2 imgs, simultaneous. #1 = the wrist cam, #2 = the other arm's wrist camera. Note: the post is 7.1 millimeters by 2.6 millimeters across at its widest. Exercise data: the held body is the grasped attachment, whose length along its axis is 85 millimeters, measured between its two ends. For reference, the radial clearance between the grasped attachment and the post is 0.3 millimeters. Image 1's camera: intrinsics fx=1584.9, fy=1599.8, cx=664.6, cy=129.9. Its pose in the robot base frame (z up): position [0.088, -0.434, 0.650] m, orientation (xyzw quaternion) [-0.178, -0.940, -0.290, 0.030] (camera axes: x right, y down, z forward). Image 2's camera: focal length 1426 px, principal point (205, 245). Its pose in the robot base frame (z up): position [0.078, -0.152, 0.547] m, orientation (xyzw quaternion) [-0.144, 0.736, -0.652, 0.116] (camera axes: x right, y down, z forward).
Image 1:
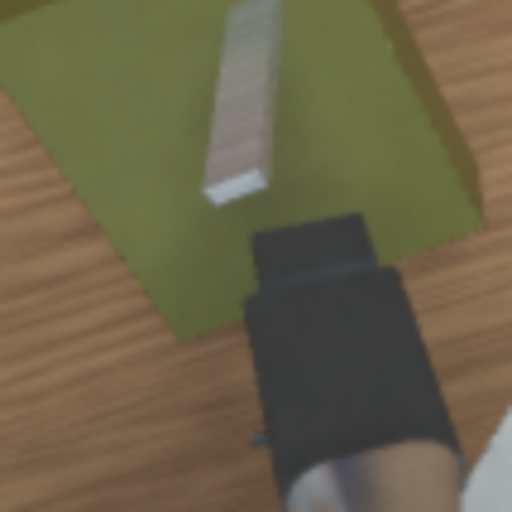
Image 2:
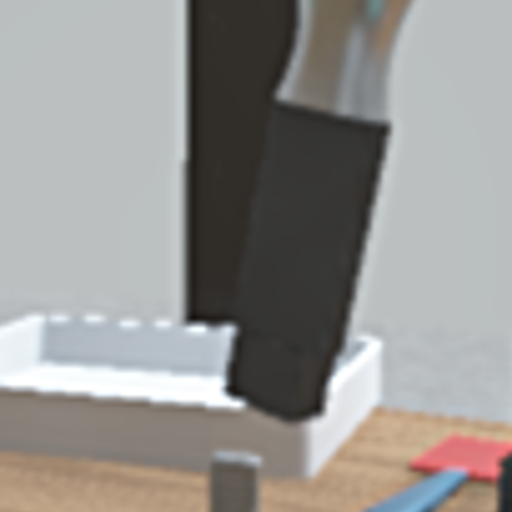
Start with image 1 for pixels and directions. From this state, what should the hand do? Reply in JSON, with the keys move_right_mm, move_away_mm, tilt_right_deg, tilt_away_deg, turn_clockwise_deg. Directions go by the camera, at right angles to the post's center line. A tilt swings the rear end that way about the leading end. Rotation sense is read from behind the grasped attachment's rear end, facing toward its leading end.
{"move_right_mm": -9.0, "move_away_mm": -1.2, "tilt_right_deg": -9, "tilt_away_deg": 5, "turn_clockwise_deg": -19}
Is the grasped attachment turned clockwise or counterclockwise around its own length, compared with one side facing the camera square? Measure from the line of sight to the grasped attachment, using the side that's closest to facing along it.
clockwise
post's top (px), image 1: (235, 192)
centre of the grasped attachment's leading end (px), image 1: (310, 251)
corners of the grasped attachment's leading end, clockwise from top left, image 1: (248, 231), (362, 210), (370, 270), (259, 292)
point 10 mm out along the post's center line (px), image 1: (229, 243)
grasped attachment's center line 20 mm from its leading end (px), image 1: (338, 354)
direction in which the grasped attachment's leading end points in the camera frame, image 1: [-0.33, -0.46, 0.82]
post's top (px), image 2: (235, 455)
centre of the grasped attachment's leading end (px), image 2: (272, 406)
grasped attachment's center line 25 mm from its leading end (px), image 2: (307, 232)
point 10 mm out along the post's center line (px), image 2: (237, 387)
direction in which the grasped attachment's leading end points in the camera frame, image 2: [-0.18, 0.96, 0.19]
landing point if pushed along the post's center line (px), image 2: (270, 470)
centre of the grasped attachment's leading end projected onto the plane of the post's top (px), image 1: (312, 205)
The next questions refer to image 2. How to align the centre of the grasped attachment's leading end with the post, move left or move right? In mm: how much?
5 mm left
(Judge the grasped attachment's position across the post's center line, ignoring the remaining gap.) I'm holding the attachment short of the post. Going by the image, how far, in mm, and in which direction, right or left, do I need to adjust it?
5 mm, left
